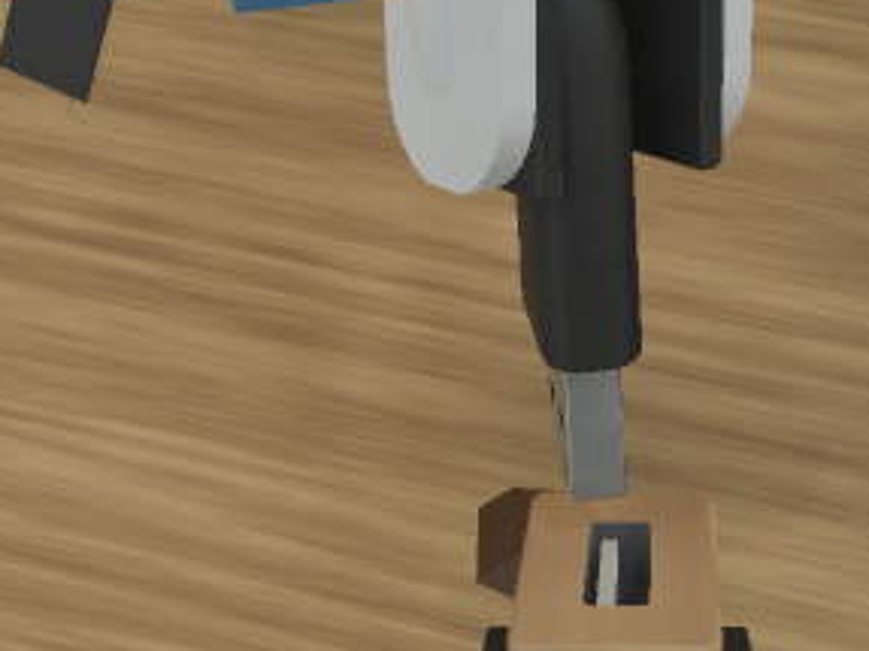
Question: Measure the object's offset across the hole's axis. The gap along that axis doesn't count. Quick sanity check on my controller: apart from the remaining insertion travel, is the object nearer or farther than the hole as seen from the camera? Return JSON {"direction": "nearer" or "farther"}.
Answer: {"direction": "farther"}

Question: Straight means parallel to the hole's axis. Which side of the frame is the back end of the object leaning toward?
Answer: Left

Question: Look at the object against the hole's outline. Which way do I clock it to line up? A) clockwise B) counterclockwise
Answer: A

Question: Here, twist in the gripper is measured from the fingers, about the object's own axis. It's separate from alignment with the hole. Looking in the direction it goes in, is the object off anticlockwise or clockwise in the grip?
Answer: clockwise

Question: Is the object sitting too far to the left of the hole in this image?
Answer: Yes
